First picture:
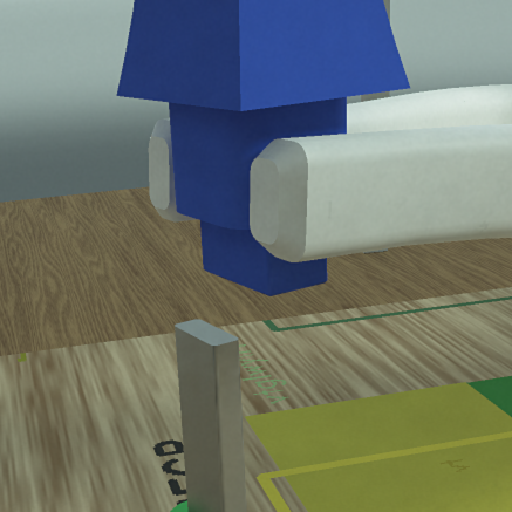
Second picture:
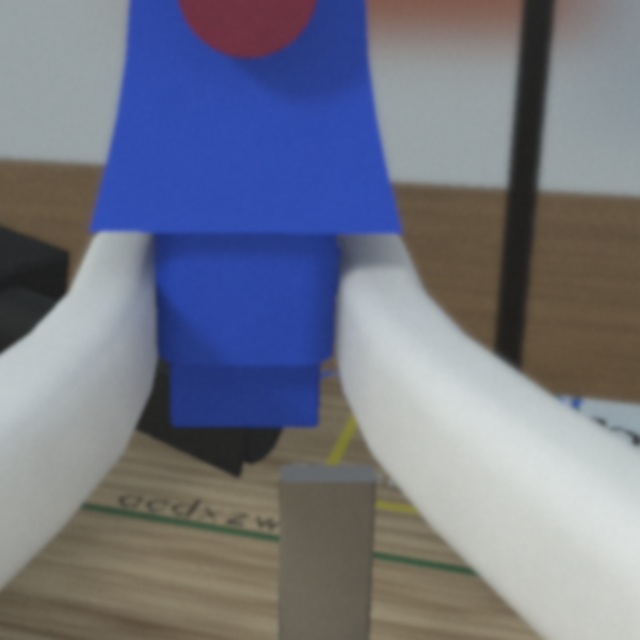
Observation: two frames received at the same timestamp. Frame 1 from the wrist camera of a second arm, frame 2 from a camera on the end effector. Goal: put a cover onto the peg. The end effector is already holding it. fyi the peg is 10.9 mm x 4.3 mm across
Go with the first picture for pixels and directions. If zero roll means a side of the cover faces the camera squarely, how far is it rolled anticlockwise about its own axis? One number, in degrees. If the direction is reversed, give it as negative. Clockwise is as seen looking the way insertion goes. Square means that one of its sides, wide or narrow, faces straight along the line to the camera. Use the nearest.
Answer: +34

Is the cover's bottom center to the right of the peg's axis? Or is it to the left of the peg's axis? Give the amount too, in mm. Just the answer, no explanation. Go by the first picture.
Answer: right, 8 mm

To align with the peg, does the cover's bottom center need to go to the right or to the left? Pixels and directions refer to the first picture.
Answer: left

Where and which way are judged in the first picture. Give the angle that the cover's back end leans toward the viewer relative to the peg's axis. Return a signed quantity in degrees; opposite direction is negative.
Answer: 0

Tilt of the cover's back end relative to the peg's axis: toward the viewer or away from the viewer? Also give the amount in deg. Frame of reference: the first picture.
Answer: 0 degrees

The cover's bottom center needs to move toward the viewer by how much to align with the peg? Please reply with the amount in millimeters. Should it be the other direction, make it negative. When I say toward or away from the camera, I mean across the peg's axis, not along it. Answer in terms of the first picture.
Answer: -6
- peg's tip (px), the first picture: (205, 331)
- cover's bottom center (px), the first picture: (263, 276)
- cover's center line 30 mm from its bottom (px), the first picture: (252, 28)
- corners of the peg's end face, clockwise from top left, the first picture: (172, 324), (198, 318), (240, 339), (213, 346)
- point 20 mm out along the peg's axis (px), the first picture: (196, 186)
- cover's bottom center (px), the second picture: (244, 410)
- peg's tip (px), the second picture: (327, 472)
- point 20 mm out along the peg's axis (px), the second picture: (332, 307)
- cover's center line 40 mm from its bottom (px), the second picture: (247, 29)
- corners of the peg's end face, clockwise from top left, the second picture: (279, 464), (373, 464), (377, 481), (280, 481)
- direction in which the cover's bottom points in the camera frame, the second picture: [-0.01, 0.95, 0.32]
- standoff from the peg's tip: 9 mm
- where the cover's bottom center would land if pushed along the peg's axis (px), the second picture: (244, 487)
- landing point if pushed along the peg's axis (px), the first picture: (265, 345)

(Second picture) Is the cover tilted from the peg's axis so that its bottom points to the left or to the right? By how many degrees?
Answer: 0 degrees

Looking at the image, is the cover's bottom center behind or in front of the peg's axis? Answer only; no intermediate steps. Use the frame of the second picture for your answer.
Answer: in front

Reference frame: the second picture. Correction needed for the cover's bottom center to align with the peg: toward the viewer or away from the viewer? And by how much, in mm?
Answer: away, 4 mm

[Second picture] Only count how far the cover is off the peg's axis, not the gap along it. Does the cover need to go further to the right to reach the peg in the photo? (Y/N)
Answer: Y
